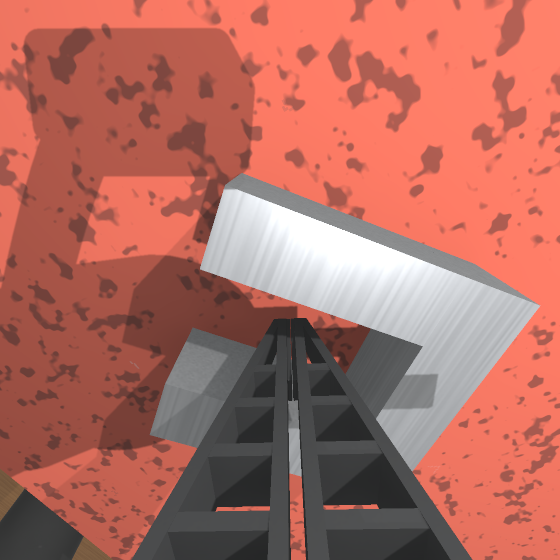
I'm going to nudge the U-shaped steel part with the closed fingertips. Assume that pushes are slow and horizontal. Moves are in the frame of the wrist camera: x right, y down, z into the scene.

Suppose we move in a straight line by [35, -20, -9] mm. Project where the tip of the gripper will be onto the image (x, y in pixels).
[397, 271]

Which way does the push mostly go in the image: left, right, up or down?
right

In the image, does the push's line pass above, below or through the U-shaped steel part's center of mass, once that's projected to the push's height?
Above it

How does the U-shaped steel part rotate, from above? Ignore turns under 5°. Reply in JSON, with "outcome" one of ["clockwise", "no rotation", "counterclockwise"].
{"outcome": "clockwise"}
